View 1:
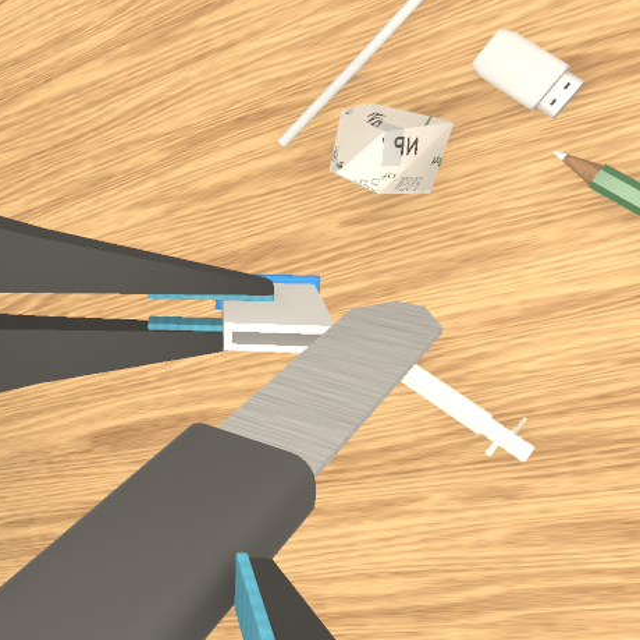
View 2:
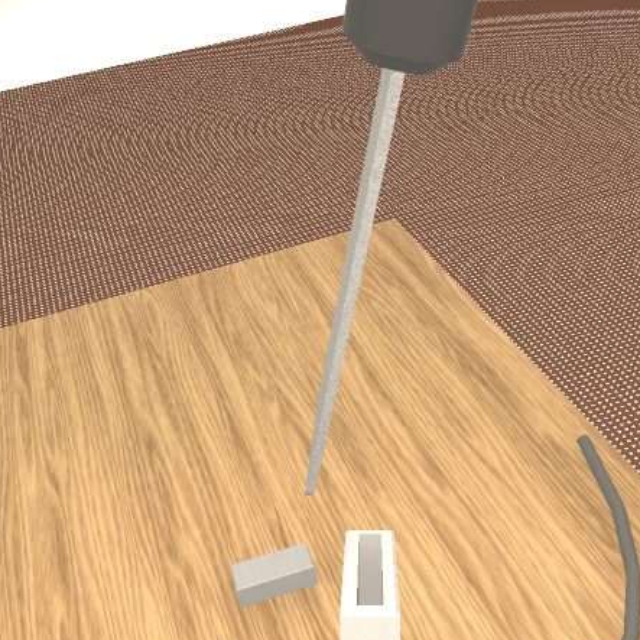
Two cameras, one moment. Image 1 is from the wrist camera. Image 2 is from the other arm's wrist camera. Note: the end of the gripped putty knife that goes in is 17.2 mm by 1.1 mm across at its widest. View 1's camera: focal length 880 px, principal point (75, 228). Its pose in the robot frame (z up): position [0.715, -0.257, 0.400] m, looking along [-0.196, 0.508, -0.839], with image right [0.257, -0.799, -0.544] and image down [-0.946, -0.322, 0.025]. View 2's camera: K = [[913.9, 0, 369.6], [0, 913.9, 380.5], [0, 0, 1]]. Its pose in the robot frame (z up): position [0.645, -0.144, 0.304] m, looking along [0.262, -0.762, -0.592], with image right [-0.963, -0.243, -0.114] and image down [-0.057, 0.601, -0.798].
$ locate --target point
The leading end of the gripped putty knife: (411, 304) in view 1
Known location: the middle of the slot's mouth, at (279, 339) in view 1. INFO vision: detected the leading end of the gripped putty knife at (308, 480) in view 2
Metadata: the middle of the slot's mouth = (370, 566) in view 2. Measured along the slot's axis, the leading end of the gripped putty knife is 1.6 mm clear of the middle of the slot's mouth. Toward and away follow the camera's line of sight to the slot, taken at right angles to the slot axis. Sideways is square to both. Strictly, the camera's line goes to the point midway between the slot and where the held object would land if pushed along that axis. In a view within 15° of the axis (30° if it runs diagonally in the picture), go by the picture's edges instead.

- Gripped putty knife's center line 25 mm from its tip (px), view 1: (358, 357)
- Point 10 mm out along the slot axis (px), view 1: (283, 354)
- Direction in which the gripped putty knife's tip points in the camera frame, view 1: [0.63, -0.30, 0.71]
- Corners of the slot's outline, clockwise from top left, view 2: (358, 533), (381, 533), (383, 605), (356, 605)
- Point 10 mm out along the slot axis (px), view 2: (370, 477)
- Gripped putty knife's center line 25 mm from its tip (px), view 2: (337, 341)
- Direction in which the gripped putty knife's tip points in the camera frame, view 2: [-0.18, 0.71, 0.68]
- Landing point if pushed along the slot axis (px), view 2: (308, 491)
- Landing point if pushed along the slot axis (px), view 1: (409, 303)
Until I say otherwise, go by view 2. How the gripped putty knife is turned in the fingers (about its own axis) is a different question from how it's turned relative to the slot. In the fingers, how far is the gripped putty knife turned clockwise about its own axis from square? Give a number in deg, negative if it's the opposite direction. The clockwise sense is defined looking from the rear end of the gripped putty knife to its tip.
-6
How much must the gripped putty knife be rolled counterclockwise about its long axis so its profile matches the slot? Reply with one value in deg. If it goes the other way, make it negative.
0
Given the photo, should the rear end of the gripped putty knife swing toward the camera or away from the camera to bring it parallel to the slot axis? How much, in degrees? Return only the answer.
32 degrees away
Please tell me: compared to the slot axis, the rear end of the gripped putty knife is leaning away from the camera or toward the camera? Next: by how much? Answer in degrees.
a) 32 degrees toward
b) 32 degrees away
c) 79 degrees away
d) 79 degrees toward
a
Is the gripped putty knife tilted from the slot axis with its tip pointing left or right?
Left
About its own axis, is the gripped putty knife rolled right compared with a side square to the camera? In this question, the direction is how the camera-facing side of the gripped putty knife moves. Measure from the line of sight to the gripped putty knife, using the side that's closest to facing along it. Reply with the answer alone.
Yes
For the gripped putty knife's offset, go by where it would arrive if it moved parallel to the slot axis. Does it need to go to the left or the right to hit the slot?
right
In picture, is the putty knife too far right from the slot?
No
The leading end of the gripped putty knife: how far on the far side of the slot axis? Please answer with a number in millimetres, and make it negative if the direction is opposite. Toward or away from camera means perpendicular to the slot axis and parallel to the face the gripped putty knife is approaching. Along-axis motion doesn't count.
24.9
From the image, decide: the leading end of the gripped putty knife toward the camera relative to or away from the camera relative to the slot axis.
Away
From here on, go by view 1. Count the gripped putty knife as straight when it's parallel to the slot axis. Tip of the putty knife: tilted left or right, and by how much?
Right by 32°
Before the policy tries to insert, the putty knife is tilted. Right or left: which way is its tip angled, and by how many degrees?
Right, 32 degrees
